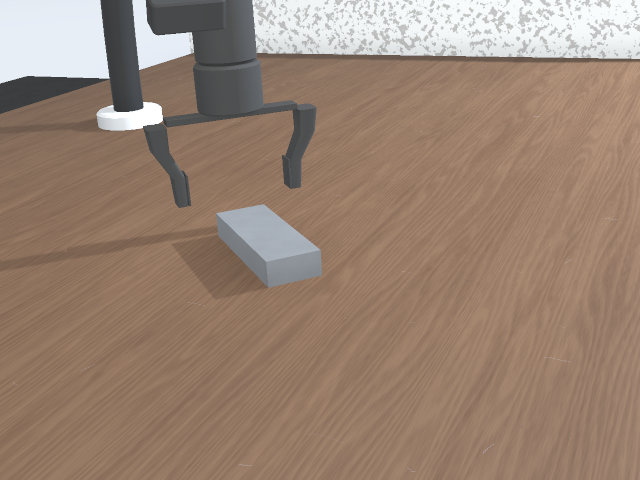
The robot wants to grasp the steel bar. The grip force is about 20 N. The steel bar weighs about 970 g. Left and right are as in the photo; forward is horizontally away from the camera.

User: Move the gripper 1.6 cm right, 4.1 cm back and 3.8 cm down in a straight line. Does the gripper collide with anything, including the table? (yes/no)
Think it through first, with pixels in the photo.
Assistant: Path of the gripper's tip: [239, 194] to [256, 249]
Height above the table: 3.1 cm to -0.7 cm
After 4.7 cm, a finger hits the table at [307, 232].
Answer: yes
